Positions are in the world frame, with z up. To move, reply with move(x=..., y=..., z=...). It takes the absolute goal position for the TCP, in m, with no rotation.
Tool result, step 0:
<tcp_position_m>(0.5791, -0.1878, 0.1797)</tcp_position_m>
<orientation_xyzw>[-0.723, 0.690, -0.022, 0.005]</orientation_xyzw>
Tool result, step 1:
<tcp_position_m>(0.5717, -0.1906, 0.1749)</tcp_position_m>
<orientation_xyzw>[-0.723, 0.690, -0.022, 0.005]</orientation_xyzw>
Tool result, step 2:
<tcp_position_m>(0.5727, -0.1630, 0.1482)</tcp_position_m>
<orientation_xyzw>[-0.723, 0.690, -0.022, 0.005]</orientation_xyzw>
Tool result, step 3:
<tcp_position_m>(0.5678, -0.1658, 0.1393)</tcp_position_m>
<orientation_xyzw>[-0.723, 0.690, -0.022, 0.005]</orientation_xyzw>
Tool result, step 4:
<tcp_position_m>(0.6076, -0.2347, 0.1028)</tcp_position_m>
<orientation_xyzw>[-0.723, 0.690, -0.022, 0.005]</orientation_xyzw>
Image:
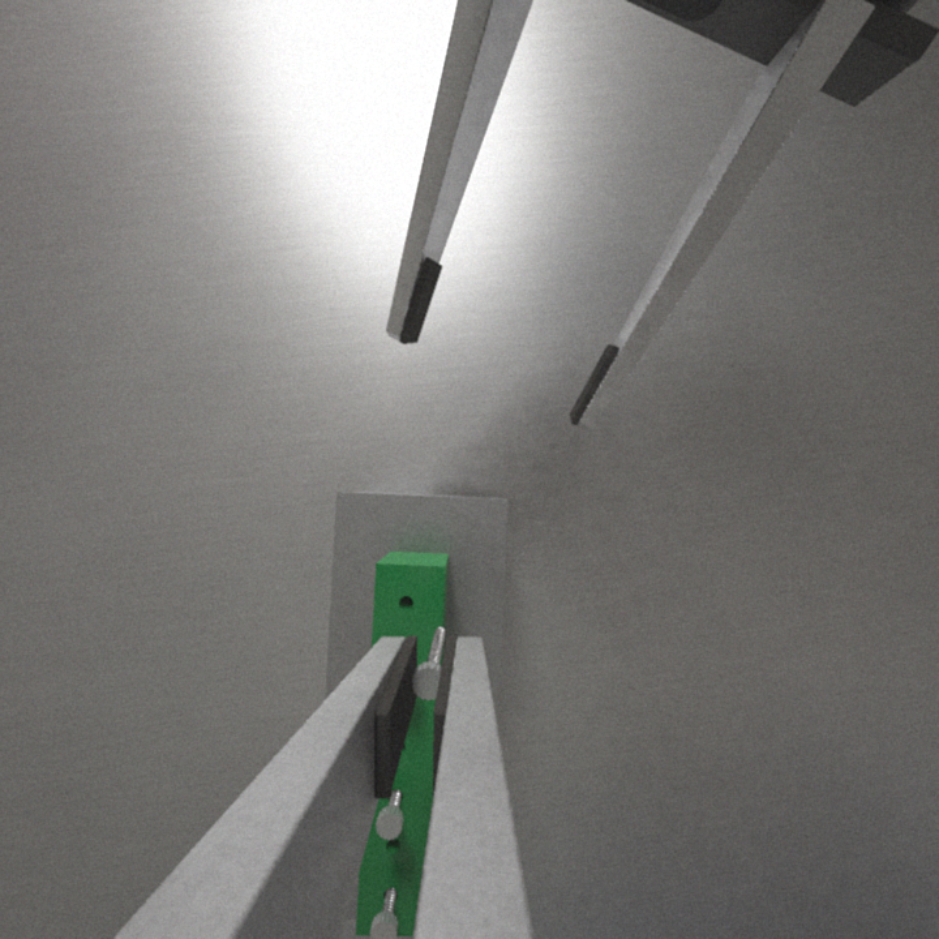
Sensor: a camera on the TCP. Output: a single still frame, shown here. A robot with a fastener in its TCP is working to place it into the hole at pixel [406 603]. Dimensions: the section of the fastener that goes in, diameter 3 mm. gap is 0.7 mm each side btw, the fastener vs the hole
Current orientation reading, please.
[-0.723, 0.690, -0.022, 0.005]
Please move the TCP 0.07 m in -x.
move(x=0.5376, y=-0.2347, z=0.1028)
